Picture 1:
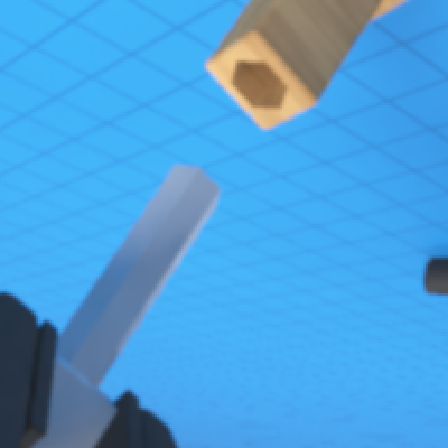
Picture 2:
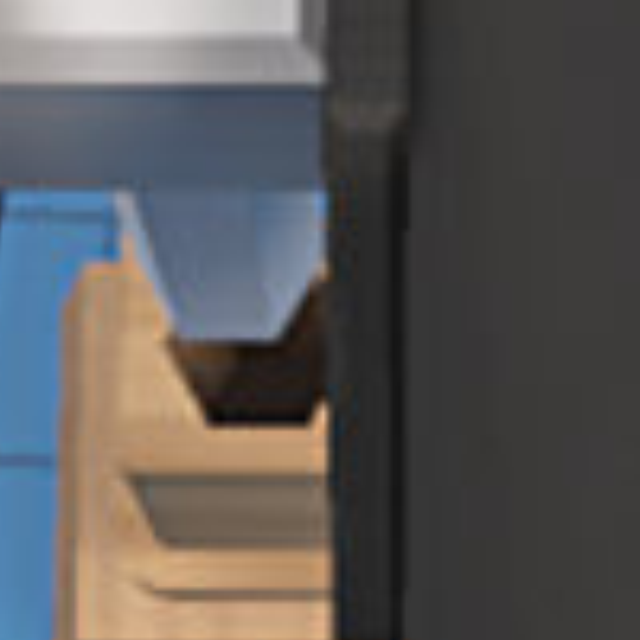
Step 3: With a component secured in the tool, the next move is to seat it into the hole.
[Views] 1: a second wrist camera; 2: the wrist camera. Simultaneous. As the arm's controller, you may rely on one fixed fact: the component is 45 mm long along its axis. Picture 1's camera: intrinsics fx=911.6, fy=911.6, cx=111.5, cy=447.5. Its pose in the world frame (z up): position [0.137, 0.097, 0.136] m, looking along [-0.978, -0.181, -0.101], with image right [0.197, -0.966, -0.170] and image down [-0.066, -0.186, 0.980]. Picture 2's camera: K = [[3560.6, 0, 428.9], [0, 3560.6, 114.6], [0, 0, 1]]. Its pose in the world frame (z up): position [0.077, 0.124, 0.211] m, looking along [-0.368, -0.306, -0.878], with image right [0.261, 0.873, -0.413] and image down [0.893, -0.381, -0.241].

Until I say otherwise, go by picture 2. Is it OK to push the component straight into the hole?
Yes. It's lined up and straight, so push it straight in.
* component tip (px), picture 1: [196, 185]
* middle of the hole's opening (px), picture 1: [258, 85]
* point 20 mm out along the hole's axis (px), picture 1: [184, 196]
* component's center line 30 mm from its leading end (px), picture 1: [72, 371]
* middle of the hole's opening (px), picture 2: [260, 344]
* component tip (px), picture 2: [229, 256]
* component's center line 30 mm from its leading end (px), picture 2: [177, 43]
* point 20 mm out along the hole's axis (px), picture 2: [236, 239]
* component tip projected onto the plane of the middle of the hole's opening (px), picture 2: [251, 347]
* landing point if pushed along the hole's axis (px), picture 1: [261, 87]
